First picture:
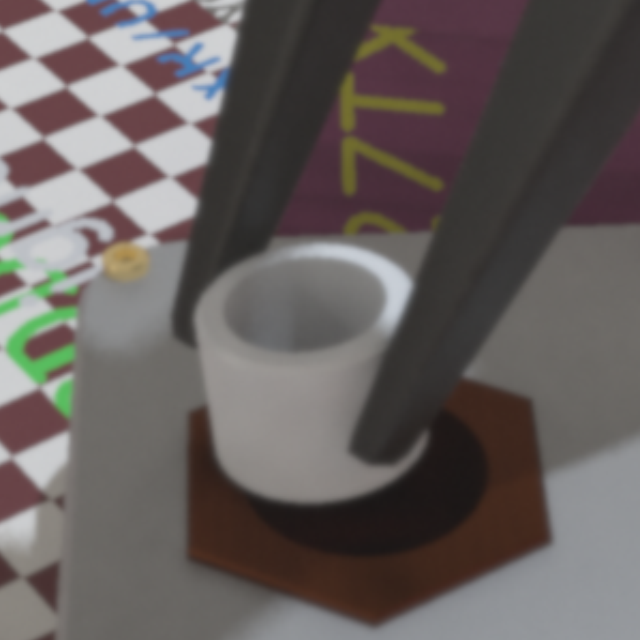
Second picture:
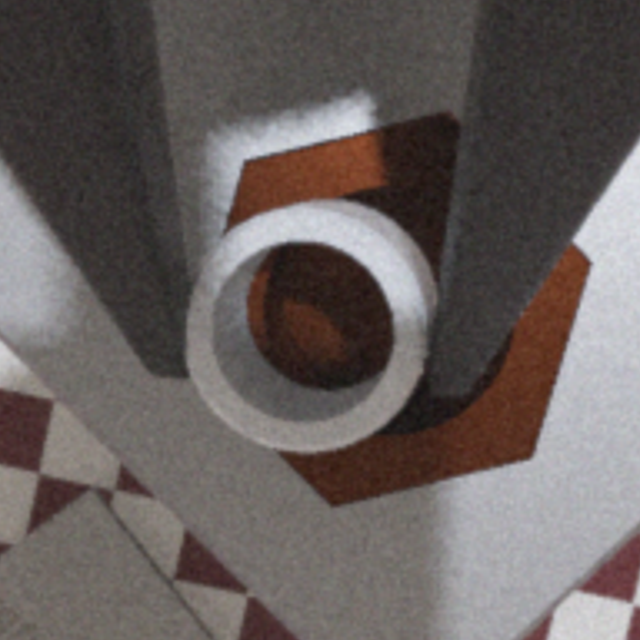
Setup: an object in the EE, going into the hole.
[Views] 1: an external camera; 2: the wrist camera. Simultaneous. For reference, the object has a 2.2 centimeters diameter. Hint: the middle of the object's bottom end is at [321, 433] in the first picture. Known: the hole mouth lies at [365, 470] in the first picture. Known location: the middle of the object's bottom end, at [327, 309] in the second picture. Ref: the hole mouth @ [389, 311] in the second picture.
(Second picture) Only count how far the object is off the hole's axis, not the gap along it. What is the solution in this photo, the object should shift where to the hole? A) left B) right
B

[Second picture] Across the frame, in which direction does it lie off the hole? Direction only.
left

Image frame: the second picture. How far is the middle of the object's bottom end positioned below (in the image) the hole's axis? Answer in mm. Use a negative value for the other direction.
-0.4

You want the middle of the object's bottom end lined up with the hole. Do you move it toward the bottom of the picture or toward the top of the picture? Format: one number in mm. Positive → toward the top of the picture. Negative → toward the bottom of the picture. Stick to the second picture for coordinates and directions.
-0.4

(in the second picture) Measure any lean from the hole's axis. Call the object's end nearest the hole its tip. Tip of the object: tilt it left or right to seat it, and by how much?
Left by 6°

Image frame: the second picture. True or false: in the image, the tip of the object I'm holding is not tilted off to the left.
True

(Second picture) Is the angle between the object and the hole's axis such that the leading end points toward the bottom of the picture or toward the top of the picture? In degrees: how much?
0°
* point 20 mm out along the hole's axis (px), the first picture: [362, 317]
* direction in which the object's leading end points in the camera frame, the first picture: [0.07, 0.76, 0.65]
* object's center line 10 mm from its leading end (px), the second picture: [313, 322]
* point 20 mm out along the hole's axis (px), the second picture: [390, 338]
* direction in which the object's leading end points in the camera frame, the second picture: [0.07, -0.08, 0.99]
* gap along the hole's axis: 1.2 mm
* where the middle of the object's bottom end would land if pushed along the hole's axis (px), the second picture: [328, 308]
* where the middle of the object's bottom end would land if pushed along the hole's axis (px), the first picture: [322, 442]

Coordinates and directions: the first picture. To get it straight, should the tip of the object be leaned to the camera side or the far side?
Lean it 4° to the far side.

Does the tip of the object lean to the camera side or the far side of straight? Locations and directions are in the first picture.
It leans to the camera side, by 4°.
